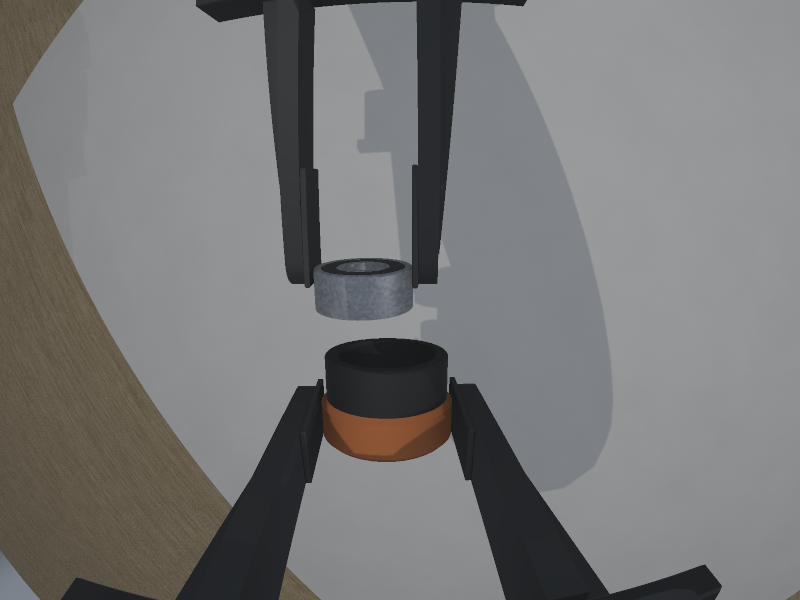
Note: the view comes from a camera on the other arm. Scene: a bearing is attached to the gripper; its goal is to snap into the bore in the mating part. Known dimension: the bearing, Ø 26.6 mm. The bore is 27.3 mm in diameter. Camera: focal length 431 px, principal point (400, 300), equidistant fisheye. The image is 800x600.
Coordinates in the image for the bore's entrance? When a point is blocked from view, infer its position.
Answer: (386, 352)
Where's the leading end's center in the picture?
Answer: (364, 305)
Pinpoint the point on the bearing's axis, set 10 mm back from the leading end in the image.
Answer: (363, 269)
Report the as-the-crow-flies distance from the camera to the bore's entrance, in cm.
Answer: 11.6 cm
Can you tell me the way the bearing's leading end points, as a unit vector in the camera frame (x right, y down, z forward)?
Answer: [0.01, 0.96, 0.27]
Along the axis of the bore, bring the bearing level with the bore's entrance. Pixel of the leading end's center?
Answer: (364, 348)
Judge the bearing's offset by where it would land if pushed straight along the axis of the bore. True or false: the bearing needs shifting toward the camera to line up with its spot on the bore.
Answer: True
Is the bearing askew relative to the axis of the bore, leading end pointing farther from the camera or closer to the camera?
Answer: farther
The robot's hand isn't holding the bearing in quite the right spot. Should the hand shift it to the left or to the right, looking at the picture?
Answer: It should shift it to the right.
